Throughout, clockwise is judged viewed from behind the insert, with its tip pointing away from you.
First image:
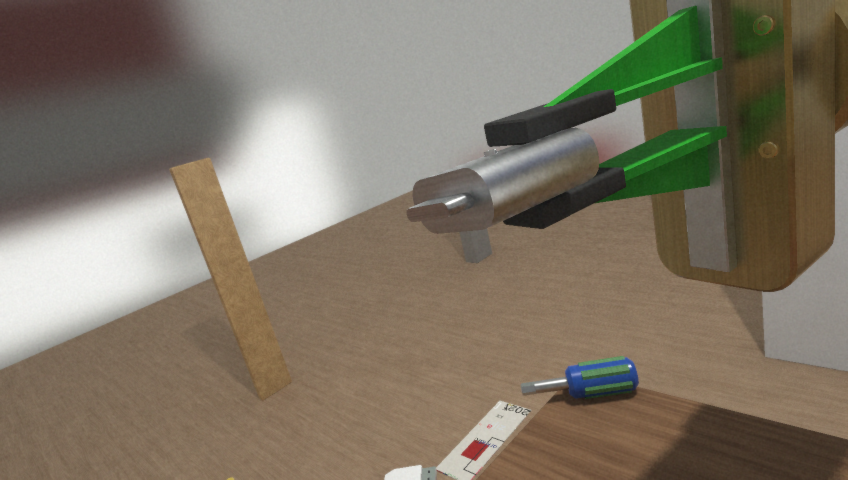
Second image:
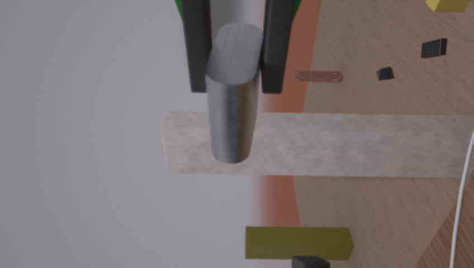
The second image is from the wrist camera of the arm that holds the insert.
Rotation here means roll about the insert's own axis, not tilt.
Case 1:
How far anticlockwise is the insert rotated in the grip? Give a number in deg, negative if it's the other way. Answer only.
-9
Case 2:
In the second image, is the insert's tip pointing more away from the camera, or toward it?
away
